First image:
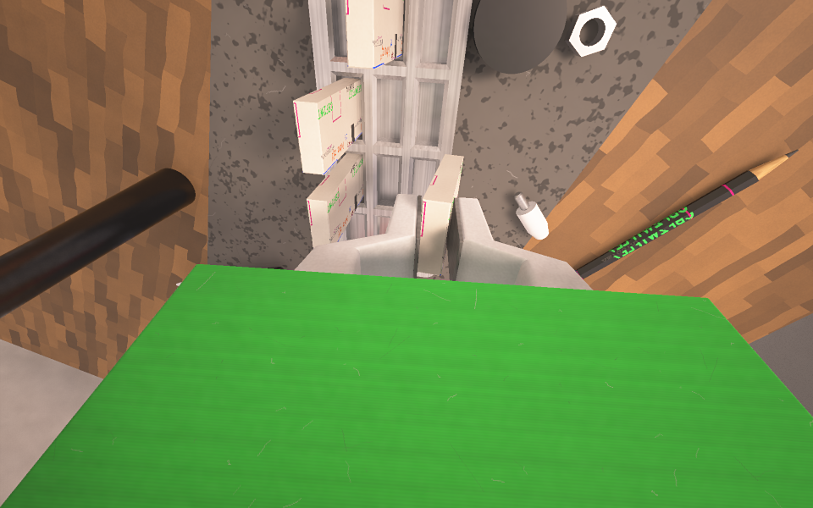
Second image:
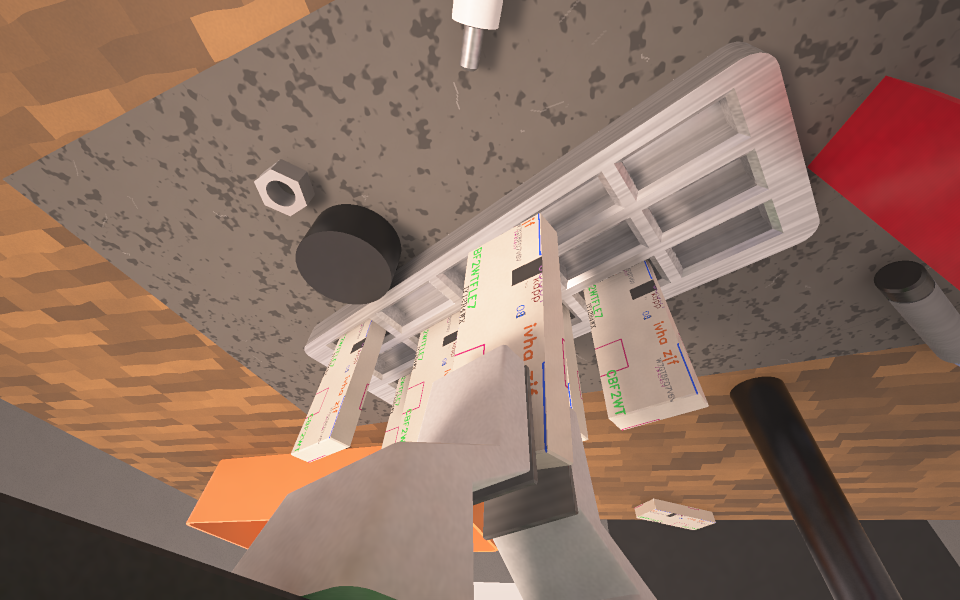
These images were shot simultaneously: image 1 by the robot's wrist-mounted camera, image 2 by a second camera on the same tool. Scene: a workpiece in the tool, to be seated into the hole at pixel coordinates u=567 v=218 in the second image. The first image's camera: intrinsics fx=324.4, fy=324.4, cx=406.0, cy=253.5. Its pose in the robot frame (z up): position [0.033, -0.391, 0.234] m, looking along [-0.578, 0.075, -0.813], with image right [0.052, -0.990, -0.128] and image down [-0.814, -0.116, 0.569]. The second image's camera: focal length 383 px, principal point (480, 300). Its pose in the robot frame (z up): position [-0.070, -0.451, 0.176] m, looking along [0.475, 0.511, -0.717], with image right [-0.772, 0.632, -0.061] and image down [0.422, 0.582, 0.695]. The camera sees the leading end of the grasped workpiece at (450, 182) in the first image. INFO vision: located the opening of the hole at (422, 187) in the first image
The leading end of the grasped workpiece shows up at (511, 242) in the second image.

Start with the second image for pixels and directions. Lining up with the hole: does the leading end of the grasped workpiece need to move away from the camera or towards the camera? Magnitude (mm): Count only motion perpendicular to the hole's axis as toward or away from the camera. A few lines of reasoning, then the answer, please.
The second image: tip at (511, 242), hole at (567, 218)
The first image: tip at (450, 182), hole at (422, 187)
Let g be the gap along the axis, d the offset away from the second image's camera, and s the offset to the right in the second image
s ≈ -18.4 mm
In the second image it looks 3.2 mm out along the axis: 0.54 g + 0.83 d + 0.1 s = 3.2
In the first image it looks -5.4 mm out along the axis: 0.4 g - 0.34 d + 0.85 s = -5.4
Solving: g = 19.8 mm, d = -6.8 mm
Final answer: away, 6.8 mm
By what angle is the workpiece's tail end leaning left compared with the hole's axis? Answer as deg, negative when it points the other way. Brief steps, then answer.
Tip at (511, 242)
30 mm back along its center line: (507, 322)
If it were straight, that would be at (510, 313)
The difference has a component of 4.8 px left
At about 3.98 px/mm, that's 4.8 / 3.98 = 1.2 mm
Its tail end leans asin(1.2 / 30) = 2° that way, so its tip points right
Final answer: 2
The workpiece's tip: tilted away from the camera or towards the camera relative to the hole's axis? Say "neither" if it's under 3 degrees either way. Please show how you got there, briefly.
Tip at (511, 242)
30 mm back along its center line: (507, 322)
If it were straight, that would be at (510, 313)
The difference has a component of 10.0 px away from the camera
At about 2.77 px/mm, that's 10.0 / 2.77 = 3.6 mm
Its tail end leans asin(3.6 / 30) = 7° that way, so its tip points towards the camera
Final answer: towards
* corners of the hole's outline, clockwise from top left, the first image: (413, 160), (435, 162), (430, 212), (410, 209)
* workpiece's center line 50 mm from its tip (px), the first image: (437, 222)
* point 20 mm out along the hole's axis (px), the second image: (573, 253)
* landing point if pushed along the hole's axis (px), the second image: (511, 207)
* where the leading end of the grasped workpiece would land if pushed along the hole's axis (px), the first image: (451, 168)
